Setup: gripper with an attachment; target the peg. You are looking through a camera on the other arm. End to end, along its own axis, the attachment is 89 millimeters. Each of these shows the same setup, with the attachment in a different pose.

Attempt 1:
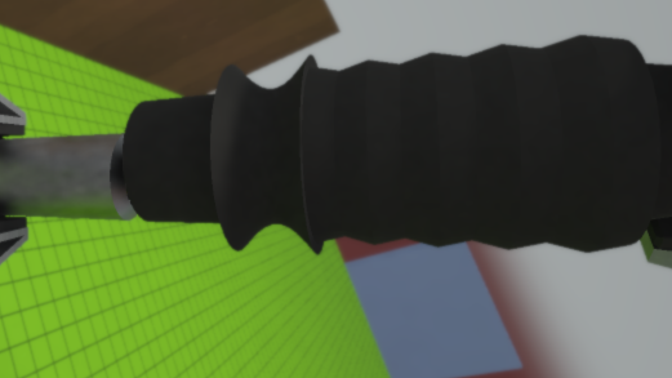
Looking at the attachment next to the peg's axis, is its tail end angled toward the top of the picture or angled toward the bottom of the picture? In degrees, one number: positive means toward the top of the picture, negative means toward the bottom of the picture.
+1

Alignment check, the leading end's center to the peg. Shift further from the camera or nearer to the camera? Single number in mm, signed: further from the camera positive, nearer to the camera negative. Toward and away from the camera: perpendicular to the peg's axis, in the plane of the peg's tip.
+2.4

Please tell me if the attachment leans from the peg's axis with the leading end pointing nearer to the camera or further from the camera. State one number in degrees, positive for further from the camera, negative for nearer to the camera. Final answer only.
+1

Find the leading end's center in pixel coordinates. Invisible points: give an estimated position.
(148, 161)

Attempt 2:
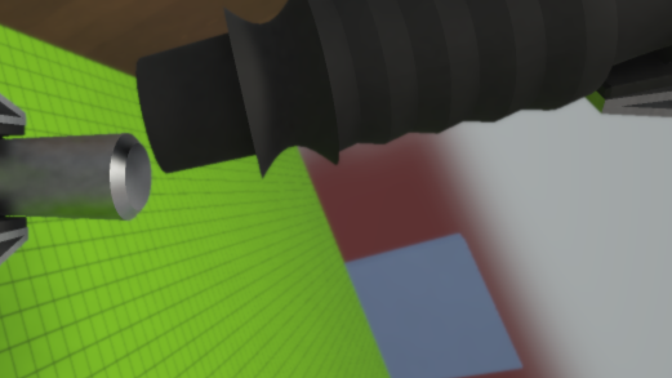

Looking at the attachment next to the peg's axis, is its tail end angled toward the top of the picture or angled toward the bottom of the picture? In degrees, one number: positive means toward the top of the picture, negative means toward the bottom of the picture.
+11

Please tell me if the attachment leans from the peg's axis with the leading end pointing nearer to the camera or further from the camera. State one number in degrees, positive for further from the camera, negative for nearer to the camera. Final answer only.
-11

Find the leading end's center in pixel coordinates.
(153, 116)

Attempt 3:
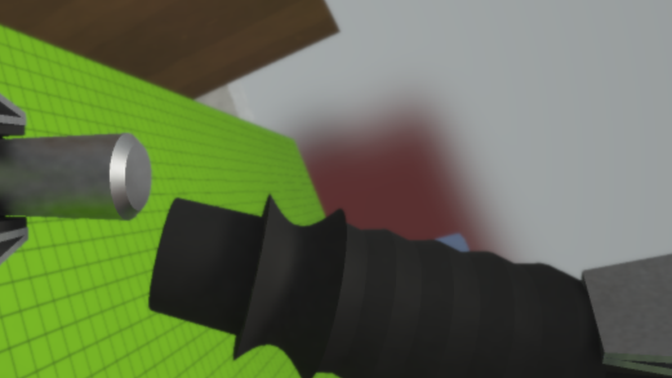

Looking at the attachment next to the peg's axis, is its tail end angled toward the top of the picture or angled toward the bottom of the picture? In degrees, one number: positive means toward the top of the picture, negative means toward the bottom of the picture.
-11

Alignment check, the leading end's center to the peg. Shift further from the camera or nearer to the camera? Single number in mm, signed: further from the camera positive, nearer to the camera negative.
-4.5

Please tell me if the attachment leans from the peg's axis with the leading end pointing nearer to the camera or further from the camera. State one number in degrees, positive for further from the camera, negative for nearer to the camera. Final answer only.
-14

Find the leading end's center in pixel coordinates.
(163, 253)

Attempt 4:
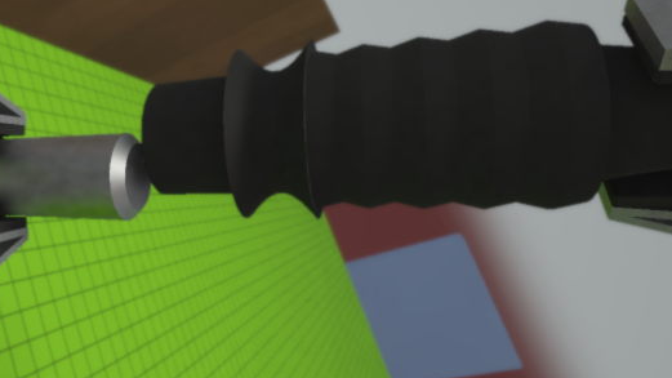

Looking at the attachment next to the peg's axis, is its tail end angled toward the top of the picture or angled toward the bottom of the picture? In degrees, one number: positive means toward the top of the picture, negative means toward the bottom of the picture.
+1

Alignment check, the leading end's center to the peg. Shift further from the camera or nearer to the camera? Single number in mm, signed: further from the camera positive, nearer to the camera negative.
-7.8

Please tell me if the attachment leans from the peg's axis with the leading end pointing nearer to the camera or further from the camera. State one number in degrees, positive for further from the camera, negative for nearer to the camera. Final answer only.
0

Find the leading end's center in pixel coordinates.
(162, 139)

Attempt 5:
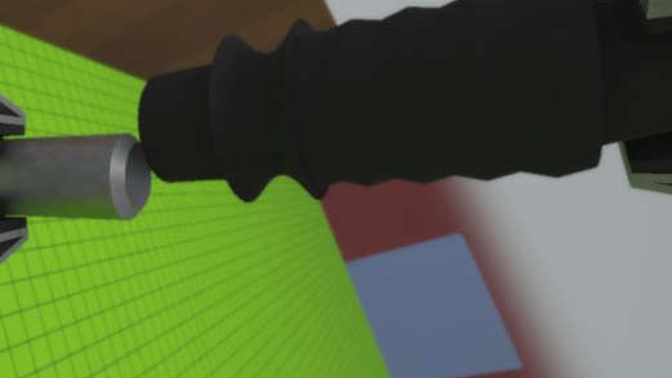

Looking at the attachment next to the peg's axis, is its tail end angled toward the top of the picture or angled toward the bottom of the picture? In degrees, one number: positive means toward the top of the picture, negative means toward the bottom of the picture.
+4

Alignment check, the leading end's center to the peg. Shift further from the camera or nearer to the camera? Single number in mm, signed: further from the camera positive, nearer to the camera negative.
-9.9

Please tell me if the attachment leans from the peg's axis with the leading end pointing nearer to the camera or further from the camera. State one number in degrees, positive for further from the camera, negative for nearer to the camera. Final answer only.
+7

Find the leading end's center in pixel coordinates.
(165, 128)

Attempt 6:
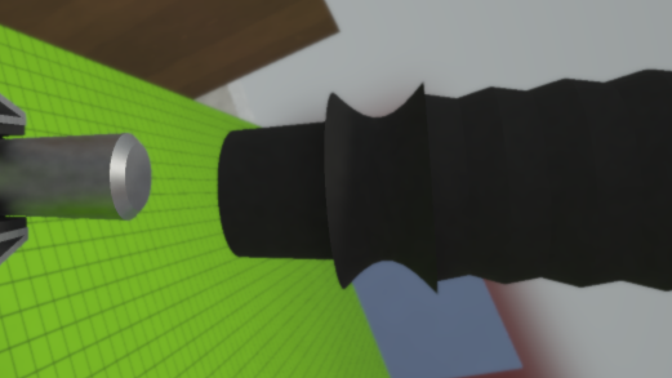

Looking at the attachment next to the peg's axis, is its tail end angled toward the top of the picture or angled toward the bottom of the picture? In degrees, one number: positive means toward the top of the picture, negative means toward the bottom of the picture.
+3

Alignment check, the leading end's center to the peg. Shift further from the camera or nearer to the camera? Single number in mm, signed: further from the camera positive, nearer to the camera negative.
-1.2

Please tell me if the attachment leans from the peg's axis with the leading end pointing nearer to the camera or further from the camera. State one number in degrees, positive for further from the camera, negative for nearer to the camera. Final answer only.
+2

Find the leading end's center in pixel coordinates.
(236, 193)

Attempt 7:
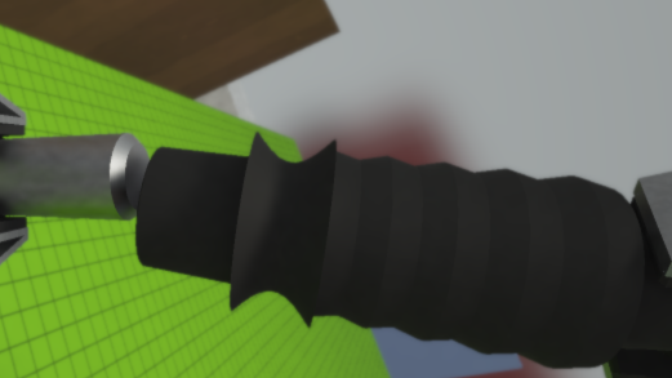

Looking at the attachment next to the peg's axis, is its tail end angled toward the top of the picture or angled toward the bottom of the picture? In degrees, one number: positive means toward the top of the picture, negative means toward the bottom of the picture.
-8

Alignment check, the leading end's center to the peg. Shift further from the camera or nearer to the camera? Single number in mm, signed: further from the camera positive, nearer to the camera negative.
+1.7

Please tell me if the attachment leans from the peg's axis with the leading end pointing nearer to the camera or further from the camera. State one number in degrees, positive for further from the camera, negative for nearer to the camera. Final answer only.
-8

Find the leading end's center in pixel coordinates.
(153, 206)

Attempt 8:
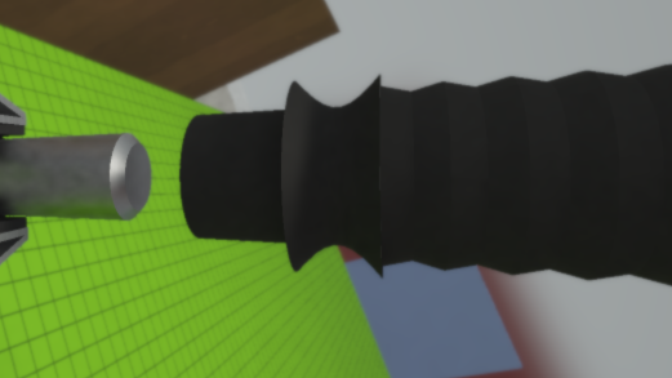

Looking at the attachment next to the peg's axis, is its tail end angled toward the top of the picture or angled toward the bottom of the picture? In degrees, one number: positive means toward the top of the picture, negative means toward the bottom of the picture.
0

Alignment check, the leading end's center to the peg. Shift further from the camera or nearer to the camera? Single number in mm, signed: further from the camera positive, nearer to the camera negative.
0.0

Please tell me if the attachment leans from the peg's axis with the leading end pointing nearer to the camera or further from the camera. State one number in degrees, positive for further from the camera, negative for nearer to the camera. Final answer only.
0

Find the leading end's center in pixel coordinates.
(199, 176)
